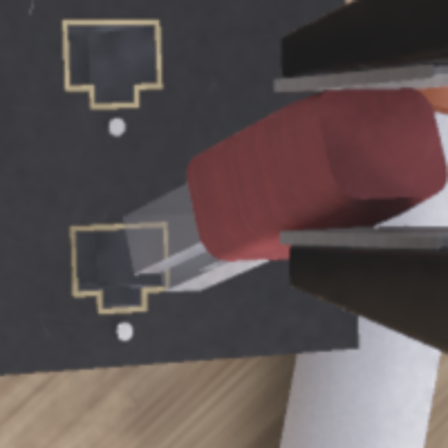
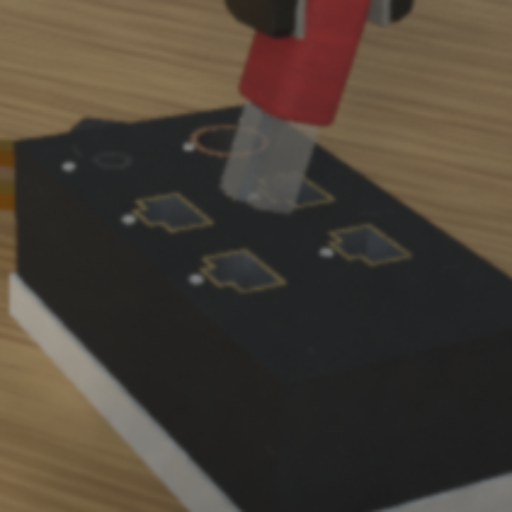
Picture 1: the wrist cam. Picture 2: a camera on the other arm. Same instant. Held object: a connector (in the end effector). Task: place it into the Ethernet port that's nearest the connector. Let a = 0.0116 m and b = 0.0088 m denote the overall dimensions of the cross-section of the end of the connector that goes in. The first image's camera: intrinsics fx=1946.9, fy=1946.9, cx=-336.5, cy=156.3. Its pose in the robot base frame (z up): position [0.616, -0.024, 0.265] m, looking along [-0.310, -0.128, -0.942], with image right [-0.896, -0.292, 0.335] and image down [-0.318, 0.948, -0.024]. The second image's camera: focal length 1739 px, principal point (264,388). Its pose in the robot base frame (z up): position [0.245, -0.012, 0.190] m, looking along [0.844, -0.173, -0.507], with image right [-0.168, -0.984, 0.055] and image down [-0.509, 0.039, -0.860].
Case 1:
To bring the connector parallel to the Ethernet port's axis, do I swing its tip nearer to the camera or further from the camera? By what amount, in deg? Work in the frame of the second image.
Further, 9°
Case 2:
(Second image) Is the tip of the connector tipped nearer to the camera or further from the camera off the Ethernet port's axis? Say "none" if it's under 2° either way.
Nearer
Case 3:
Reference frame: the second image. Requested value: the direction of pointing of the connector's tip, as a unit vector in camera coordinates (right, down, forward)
[-0.29, 0.89, 0.36]
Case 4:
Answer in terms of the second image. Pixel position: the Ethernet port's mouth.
(243,270)
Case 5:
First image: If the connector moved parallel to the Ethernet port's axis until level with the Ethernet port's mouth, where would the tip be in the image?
(113,242)
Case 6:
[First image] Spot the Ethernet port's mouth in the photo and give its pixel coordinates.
(120,259)
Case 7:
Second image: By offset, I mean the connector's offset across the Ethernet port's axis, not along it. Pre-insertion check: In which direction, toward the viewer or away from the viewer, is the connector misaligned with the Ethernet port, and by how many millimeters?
Away from the viewer, 1.8 mm
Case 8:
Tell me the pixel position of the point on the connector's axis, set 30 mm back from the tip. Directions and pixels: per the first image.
(335,164)
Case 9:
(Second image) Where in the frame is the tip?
(255,198)
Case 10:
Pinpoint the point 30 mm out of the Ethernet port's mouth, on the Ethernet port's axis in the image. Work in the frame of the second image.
(253,95)
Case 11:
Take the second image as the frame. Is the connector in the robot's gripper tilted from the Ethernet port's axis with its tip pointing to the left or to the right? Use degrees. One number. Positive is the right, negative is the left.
-14
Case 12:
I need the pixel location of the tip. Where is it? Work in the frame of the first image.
(172,243)
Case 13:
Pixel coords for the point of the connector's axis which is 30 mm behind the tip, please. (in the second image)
(313,16)
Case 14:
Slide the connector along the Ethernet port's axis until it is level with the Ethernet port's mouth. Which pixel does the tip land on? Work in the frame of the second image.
(252,266)
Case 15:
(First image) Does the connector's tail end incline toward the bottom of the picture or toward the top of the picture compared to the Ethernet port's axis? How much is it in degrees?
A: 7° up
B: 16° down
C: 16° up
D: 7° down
C
